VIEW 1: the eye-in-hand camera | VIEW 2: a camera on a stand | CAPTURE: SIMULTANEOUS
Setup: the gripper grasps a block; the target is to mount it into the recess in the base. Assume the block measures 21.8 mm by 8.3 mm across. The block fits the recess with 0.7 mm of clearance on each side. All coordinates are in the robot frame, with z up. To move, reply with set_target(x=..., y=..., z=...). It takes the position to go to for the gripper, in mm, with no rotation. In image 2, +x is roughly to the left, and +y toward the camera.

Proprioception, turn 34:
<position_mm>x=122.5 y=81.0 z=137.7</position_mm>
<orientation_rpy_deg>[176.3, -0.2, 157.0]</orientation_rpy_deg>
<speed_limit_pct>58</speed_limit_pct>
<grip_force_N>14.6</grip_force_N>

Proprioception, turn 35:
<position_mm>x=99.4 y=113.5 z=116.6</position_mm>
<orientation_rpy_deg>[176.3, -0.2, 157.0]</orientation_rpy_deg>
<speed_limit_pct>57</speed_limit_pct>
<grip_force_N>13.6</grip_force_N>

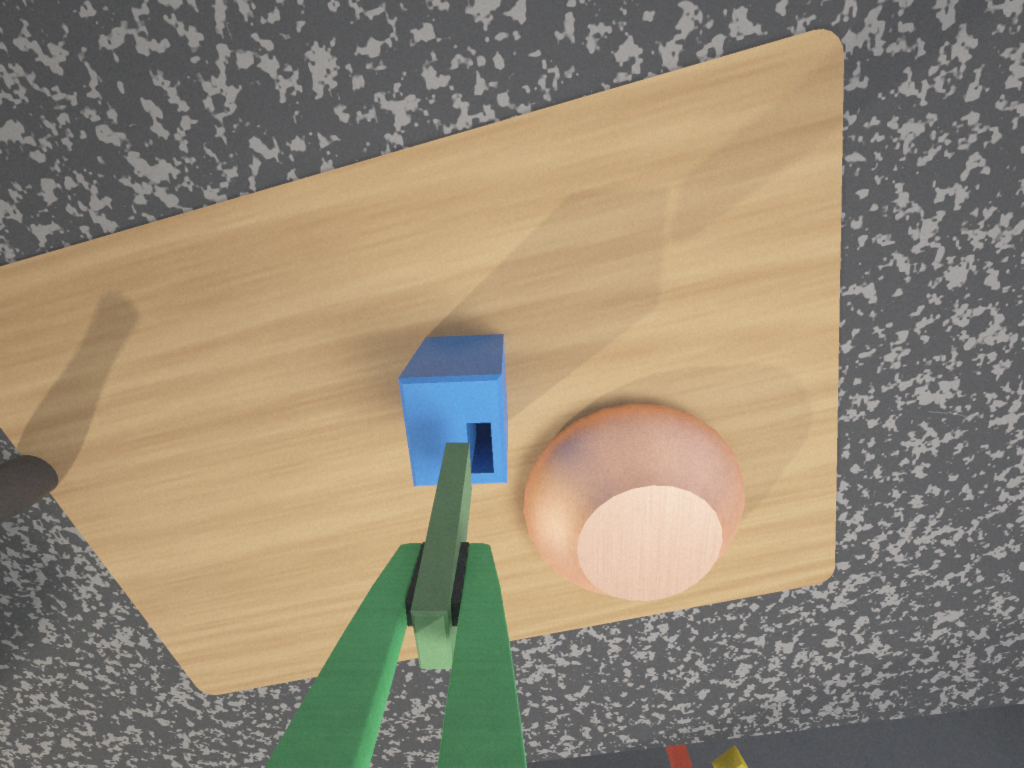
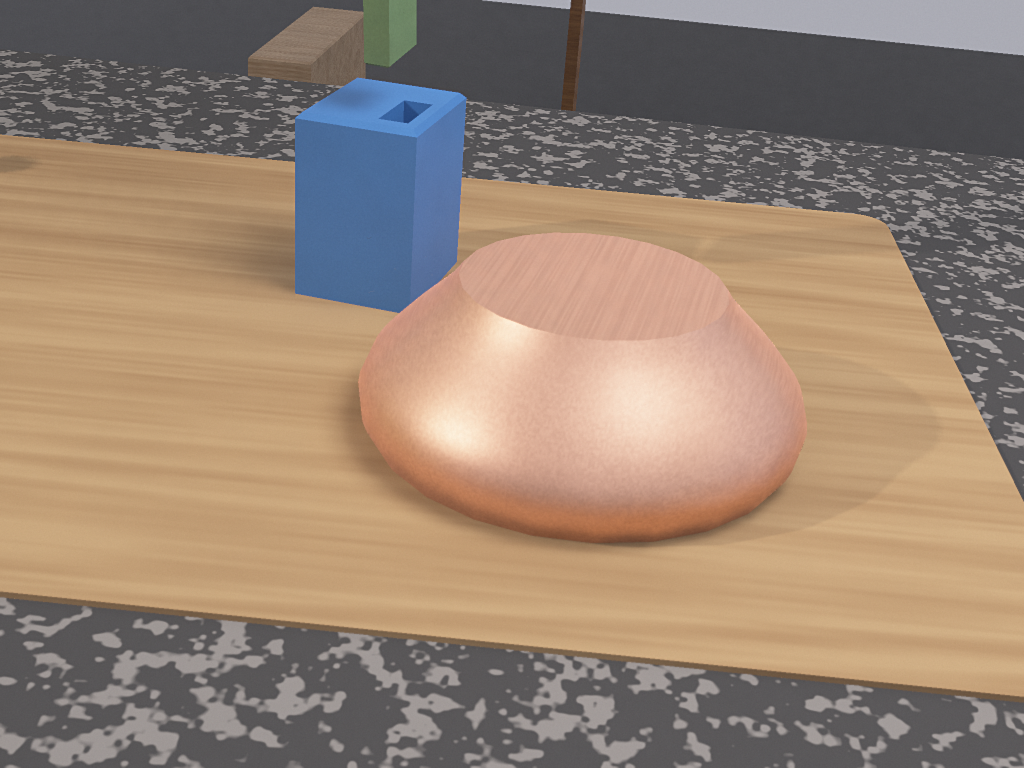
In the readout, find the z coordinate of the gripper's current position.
116.6
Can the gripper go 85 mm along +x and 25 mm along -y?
set_target(x=184.4, y=88.5, z=116.6)
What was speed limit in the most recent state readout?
57%
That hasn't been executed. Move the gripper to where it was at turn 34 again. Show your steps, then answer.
Now at x=99.4 y=113.5 z=116.6
Move by x=23.1 y=-32.5 z=21.1
x: 99.4 + 23.1 = 122.5
y: 113.5 - 32.5 = 81.0
z: 116.6 + 21.1 = 137.7
Final answer: set_target(x=122.5, y=81.0, z=137.7)
